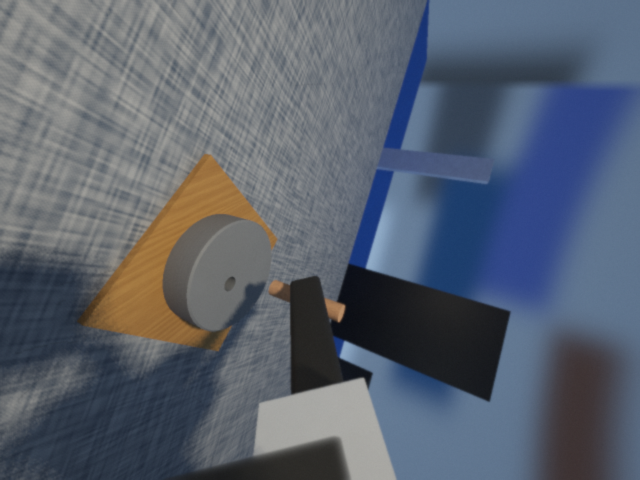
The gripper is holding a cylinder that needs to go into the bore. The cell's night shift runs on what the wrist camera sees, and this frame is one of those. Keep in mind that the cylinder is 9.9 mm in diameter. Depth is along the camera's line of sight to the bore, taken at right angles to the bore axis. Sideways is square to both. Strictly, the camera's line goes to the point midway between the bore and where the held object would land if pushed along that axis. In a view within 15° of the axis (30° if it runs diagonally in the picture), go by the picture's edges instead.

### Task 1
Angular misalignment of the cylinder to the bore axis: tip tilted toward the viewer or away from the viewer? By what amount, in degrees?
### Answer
0°
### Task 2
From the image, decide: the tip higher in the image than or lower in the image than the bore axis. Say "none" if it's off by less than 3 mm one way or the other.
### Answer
higher
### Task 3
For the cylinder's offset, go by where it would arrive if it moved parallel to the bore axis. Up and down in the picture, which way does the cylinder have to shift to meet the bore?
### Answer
Down
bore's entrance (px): [230, 283]
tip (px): [273, 287]
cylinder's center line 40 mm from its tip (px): [331, 309]
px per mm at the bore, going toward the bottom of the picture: 1.5
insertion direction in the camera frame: [-0.89, -0.24, 0.39]
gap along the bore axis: 32.5 mm
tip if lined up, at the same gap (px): [269, 299]
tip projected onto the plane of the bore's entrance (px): [234, 272]
